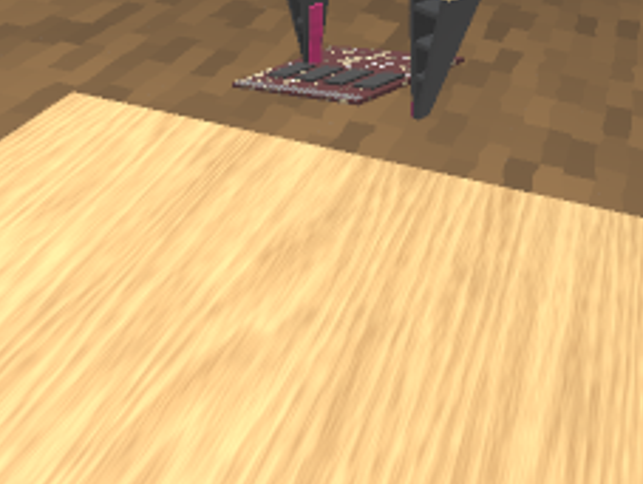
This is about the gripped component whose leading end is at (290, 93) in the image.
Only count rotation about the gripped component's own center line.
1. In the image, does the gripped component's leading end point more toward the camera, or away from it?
toward
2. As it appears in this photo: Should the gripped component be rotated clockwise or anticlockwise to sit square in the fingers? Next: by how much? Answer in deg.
16 degrees clockwise
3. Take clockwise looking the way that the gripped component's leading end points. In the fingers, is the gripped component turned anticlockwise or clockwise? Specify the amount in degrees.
16 degrees clockwise
